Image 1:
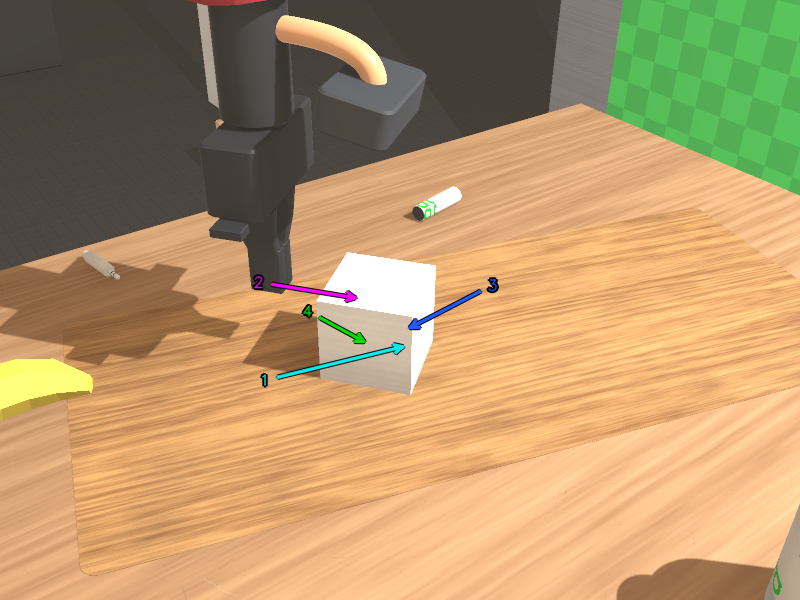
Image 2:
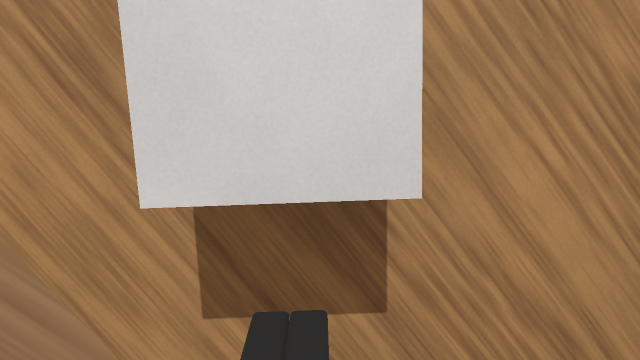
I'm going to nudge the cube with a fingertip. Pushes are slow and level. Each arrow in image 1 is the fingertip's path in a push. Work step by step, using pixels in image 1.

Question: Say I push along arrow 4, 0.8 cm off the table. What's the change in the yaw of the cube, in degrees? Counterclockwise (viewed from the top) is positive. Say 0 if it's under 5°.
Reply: Center of mass: [378, 321]
Path: [320, 317] to [363, 341]
The line of the push goes through the center of mass.
That leaves almost no lever to turn it.
Answer: 0
